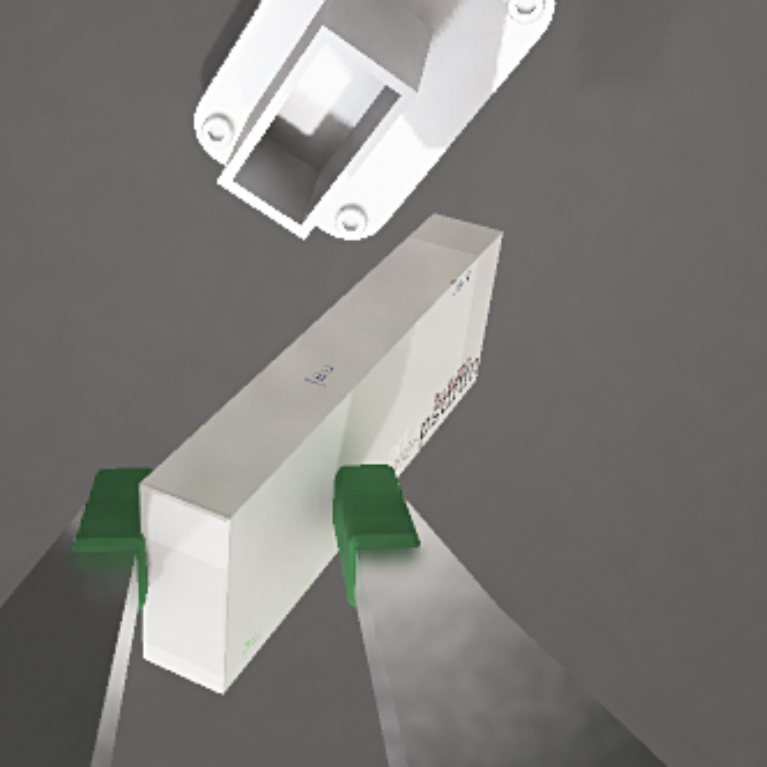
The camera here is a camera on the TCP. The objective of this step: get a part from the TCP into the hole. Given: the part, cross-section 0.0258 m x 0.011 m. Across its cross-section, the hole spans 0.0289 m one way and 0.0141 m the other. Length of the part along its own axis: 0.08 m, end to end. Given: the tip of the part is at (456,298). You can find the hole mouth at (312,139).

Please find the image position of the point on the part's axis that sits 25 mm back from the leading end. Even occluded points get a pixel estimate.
(389,370)
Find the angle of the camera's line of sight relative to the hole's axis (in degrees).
29
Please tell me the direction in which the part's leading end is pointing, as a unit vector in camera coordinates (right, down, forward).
[0.50, -0.52, 0.69]
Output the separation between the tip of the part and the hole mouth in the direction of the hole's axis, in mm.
17.2
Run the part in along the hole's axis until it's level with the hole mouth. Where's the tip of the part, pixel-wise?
(465,240)
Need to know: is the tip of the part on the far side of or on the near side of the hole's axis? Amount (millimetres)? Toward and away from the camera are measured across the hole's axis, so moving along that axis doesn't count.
11.2 mm to the far side
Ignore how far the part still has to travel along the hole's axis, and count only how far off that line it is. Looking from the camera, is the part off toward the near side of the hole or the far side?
Far side
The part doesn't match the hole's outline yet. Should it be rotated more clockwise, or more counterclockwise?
It should be rotated more clockwise.
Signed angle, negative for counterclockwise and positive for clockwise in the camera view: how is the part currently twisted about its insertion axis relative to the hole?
-31°
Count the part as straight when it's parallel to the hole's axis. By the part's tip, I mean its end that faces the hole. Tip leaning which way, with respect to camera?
Away from the camera.
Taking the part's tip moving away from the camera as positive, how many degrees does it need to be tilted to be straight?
-4°
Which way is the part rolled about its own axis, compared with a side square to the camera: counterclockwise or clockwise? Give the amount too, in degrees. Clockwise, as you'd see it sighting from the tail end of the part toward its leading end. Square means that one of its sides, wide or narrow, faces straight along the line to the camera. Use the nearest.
30 degrees counterclockwise
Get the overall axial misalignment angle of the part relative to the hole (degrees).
19
